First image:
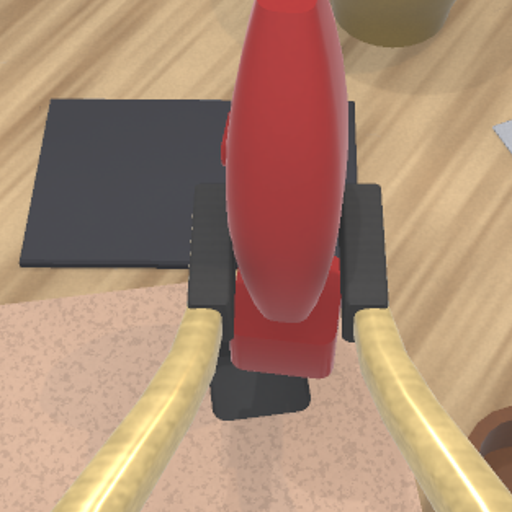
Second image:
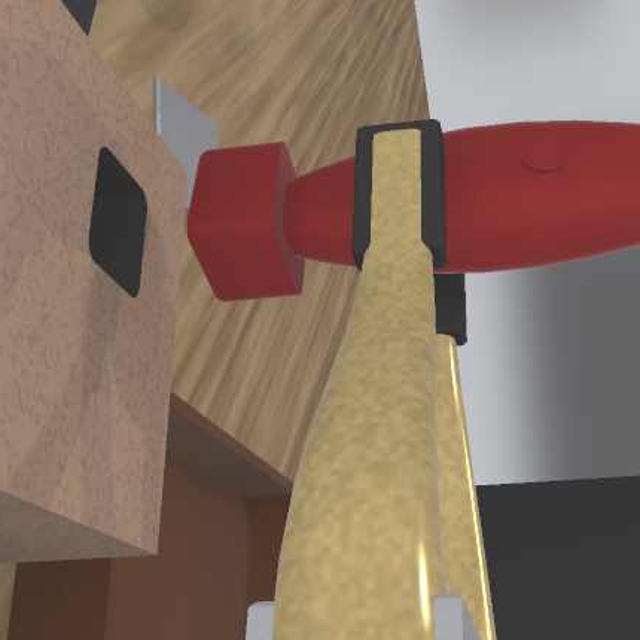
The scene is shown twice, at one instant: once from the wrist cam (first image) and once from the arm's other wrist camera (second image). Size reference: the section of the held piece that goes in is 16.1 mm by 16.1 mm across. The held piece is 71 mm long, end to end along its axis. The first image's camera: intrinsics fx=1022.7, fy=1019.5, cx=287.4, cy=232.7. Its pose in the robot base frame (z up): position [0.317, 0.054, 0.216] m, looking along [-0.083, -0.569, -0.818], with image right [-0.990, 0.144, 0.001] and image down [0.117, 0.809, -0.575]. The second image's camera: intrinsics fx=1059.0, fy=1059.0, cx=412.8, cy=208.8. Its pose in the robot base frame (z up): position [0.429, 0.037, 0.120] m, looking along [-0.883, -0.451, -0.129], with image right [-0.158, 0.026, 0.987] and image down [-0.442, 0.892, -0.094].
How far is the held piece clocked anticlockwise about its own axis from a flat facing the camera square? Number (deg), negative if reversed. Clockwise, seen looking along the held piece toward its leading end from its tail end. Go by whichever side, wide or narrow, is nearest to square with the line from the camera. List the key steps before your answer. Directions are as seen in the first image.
Across its leading end, its midline runs from [239, 326] to [334, 337]
Square to the camera, that would run from [238, 331] to [334, 332]
So it's rolled about 7° clockwise
So: -7
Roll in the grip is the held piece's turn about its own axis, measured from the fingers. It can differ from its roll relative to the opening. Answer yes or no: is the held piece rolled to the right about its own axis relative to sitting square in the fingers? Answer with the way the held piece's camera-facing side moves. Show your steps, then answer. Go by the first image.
Across its leading end, its midline runs from [239, 326] to [334, 337]
Square in the fingers, that would run from [238, 332] to [334, 332]
So it's rolled about 8° to the left
So: no
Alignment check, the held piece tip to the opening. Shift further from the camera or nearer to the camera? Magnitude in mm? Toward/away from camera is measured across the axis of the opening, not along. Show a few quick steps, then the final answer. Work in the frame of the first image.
The first image: leading end at [286, 332], opening at [257, 372]
The second image: leading end at [210, 226], opening at [119, 223]
Let g be the gap along the axis, d the offset away from the first image's camera, and s the offset to the right in the first image
s ≈ 5.0 mm
In the first image it looks 6.0 mm out along the axis: 0.46 g + 0.89 d - 0.03 s = 6.0
In the second image it looks 11.7 mm out along the axis: 0.92 g + 0.22 d + 0.32 s = 11.7
Solving: g = 10.6 mm, d = 1.4 mm
So: nearer, 1.4 mm
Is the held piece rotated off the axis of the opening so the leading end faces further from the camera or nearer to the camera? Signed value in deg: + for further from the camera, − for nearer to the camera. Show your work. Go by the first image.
If it were straight, the held piece would be seen about 30° from end-on
It's seen about 30° from end-on
Its tail end leans 30 - 30 = 0°
So: 0
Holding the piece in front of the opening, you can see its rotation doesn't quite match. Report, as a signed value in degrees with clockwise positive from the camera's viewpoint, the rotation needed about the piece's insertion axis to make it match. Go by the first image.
-16 degrees
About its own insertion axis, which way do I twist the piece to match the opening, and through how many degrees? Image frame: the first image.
Counterclockwise, through 16 degrees.
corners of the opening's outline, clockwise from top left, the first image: [203, 335], [298, 324], [313, 409], [213, 423]
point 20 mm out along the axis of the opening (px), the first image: [254, 310]
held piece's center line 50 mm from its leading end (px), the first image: [288, 121]
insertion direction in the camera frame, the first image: [0.00, 0.58, 0.82]
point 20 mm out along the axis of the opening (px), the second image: [266, 209]
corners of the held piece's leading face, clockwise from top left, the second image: [201, 147], [233, 221], [219, 305], [184, 232]
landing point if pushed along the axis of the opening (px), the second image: [135, 233]
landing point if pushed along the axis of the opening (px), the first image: [286, 363]
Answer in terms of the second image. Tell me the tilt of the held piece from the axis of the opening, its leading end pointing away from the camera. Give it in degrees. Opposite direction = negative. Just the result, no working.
-1
